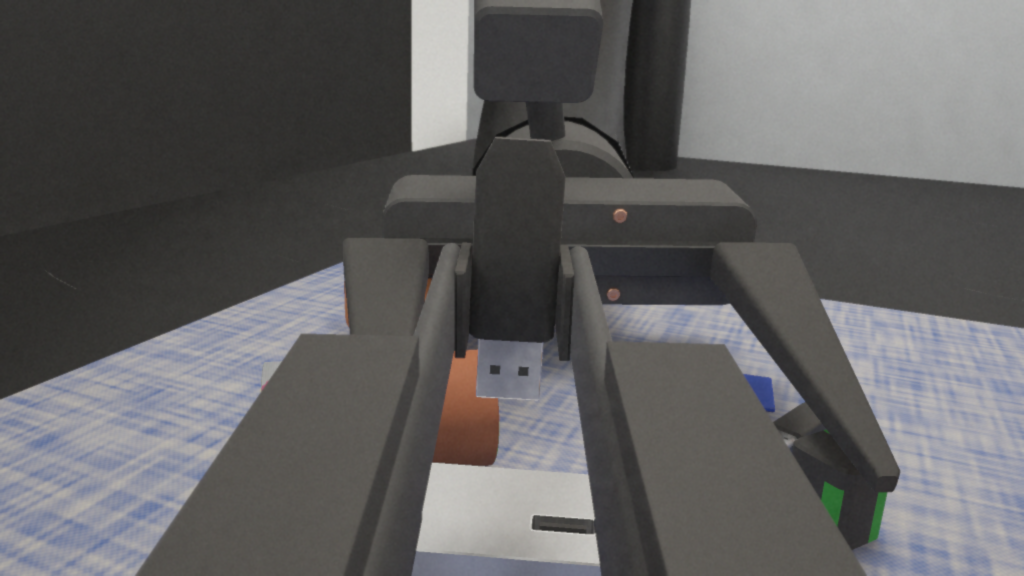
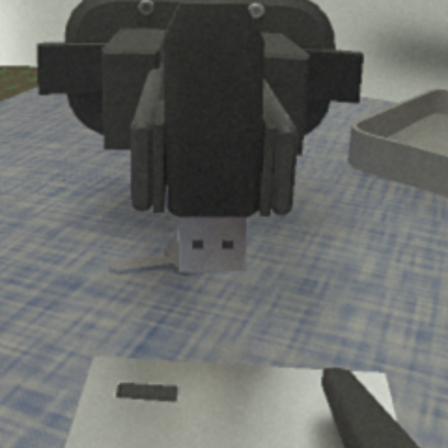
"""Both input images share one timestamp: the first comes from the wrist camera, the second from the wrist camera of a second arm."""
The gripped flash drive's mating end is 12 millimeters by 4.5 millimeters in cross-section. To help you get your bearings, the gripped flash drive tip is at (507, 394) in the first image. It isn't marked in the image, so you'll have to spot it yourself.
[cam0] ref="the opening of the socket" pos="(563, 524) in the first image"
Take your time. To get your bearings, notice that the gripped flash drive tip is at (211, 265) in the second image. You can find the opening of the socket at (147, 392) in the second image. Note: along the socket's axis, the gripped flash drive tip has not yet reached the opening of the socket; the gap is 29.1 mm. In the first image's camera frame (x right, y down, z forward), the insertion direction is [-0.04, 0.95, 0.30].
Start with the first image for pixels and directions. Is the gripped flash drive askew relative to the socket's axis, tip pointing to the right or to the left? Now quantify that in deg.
Left, 1°
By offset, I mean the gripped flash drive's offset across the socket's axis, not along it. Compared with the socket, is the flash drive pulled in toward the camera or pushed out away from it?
Pulled in
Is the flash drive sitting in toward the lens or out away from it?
in
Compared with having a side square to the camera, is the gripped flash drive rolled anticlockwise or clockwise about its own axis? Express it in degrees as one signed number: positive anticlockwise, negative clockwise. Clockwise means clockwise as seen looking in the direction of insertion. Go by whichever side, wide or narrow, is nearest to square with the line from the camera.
1
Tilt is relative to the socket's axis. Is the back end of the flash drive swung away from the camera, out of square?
Yes
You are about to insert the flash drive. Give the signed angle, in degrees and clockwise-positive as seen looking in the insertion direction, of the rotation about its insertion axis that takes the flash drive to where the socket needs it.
+4°
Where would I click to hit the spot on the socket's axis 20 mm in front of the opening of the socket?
(568, 437)
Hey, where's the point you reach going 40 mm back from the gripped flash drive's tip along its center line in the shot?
(520, 184)
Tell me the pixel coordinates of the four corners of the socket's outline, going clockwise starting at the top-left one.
(532, 514), (594, 519), (594, 535), (531, 530)
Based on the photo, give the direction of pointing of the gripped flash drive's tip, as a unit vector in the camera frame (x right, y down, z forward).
[-0.06, 0.97, 0.24]
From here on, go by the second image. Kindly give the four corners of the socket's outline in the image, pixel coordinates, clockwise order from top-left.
(118, 382), (179, 386), (176, 402), (114, 397)
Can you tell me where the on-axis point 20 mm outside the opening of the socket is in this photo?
(145, 309)
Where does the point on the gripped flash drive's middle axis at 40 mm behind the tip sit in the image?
(213, 50)
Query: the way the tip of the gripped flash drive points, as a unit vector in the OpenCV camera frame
[0.04, 0.79, 0.61]
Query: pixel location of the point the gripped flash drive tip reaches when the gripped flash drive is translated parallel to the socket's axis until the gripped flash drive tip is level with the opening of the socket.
(206, 389)
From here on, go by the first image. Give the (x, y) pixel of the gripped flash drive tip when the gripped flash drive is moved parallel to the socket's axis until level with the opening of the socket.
(502, 525)
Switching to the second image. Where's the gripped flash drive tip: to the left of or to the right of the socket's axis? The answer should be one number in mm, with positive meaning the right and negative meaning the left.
12.3
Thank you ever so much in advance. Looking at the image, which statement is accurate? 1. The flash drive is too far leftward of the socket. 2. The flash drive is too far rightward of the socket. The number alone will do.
2
